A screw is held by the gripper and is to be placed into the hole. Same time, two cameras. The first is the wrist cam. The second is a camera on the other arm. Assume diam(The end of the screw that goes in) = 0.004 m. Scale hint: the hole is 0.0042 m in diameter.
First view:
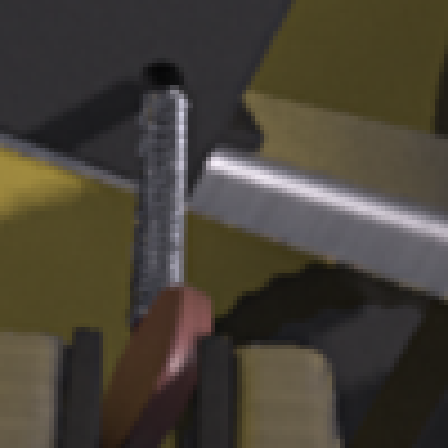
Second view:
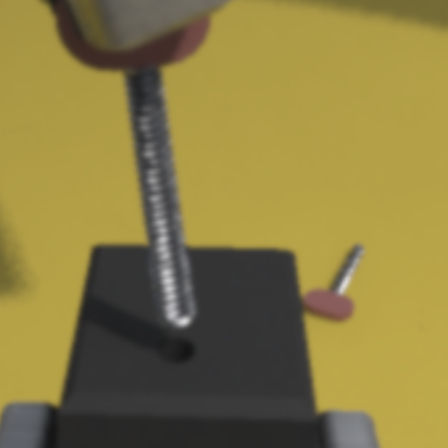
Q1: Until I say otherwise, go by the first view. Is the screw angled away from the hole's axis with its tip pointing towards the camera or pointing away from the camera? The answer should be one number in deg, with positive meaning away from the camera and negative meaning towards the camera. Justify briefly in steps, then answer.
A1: Tip at (165, 104)
30 mm back along its center line: (152, 353)
If it were straight, that would be at (199, 315)
The difference has a component of 32.2 px away from the camera
At about 11.74 px/mm, that's 32.2 / 11.74 = 2.7 mm
Its back end leans asin(2.7 / 30) = 5° that way, so its tip points towards the camera
=> -5
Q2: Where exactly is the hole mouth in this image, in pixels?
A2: (160, 81)
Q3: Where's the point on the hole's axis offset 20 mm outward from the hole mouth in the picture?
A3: (180, 205)
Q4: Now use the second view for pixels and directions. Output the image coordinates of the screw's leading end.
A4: (176, 316)
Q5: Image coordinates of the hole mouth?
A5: (175, 350)
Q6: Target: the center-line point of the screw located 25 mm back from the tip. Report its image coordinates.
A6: (144, 89)
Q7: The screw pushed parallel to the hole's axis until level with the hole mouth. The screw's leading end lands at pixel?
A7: (175, 350)
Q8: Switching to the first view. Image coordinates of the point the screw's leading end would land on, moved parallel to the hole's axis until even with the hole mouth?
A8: (161, 81)
